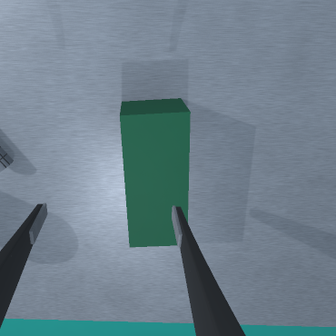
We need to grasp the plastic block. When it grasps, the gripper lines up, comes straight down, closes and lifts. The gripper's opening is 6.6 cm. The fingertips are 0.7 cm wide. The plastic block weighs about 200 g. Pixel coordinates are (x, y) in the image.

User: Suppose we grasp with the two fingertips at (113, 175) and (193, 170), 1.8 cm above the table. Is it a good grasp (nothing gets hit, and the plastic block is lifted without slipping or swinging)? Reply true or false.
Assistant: true
